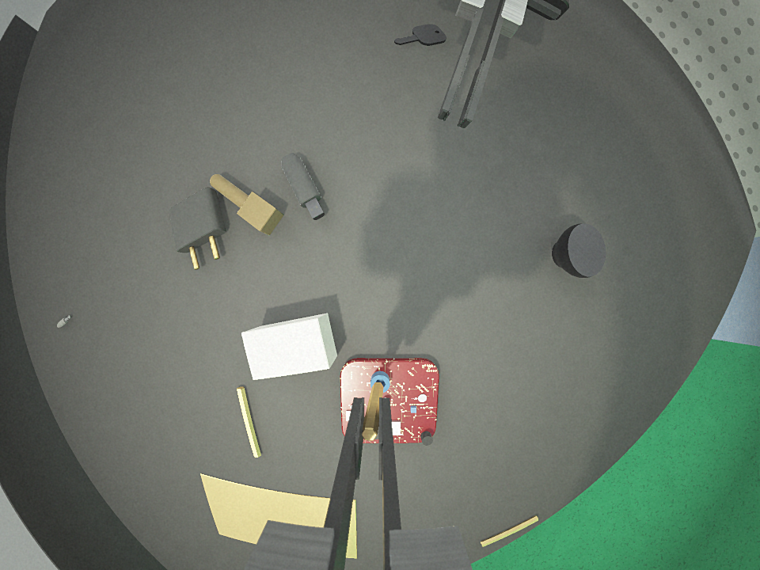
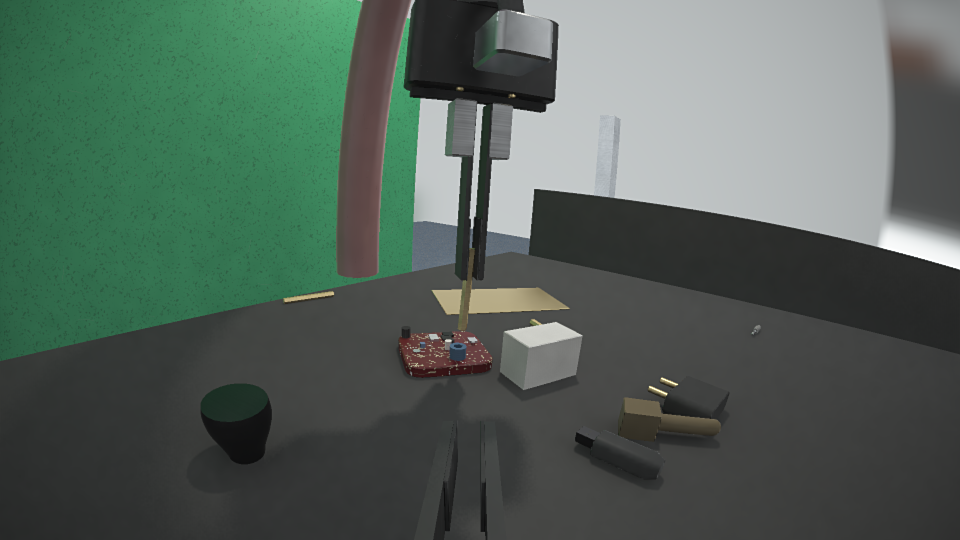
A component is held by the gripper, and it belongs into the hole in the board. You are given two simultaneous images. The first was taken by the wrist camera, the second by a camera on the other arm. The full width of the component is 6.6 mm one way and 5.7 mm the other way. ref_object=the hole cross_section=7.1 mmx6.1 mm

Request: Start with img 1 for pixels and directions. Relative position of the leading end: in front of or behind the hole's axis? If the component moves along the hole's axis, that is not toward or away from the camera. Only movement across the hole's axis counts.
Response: in front
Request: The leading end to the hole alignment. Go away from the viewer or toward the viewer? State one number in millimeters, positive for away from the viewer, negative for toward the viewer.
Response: 3
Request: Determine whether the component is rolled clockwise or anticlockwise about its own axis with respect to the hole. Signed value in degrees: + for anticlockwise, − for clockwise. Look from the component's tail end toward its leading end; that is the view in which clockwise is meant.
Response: 0
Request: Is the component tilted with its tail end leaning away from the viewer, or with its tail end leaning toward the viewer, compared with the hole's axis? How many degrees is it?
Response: 0 degrees
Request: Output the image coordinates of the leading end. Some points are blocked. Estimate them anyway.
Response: (377, 386)
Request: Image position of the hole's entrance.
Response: (380, 384)
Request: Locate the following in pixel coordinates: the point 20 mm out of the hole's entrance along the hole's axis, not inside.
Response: (380, 395)
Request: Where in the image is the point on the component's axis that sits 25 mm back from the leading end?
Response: (374, 403)
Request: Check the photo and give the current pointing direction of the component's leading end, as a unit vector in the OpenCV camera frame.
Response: [0.05, 0.00, 1.00]
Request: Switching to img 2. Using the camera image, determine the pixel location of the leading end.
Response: (462, 329)
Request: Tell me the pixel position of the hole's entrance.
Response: (458, 346)
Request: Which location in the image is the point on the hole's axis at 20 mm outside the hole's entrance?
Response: (459, 320)
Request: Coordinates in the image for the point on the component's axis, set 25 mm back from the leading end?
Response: (465, 295)
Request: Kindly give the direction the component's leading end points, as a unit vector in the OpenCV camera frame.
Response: [-0.12, 0.97, 0.22]
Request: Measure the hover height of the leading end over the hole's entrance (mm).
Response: 14
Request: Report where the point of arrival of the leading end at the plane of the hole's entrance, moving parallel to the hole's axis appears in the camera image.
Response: (461, 347)
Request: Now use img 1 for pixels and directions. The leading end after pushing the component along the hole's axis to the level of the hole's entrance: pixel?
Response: (378, 379)
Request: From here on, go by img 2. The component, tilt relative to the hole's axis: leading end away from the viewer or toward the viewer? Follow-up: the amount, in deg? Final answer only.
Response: 1 degree toward
